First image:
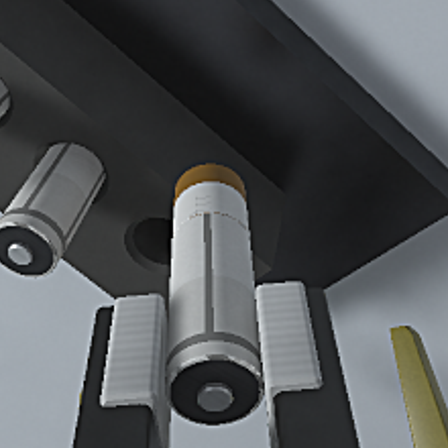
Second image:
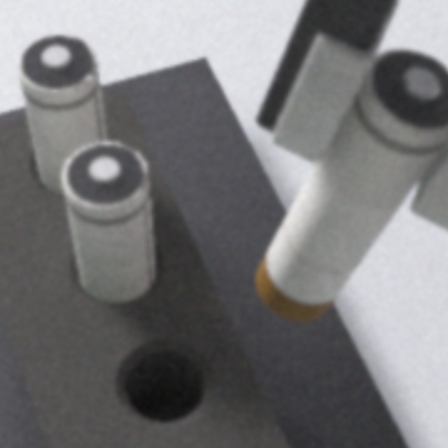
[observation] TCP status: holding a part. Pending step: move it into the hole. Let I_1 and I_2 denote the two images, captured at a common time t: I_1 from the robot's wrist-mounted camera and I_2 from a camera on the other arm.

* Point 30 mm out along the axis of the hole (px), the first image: (120, 348)
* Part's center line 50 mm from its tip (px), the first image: (214, 393)
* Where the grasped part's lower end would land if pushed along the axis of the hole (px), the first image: (217, 170)
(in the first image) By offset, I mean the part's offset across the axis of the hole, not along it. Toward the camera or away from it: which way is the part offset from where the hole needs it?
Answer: Toward
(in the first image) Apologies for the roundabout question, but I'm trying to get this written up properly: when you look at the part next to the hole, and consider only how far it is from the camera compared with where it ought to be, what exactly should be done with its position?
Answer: Move it farther from the camera
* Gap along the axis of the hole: 0.77 cm
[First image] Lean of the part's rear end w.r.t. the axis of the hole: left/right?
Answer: Right
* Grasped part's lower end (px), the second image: (294, 287)
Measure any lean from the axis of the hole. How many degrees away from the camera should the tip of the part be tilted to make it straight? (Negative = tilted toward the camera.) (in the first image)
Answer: -8°
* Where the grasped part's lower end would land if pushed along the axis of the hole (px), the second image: (290, 311)
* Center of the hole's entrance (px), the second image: (165, 382)
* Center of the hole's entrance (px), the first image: (160, 246)
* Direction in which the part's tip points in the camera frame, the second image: [-0.23, 0.37, 0.90]
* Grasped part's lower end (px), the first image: (209, 192)
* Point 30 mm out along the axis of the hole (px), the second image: (159, 285)
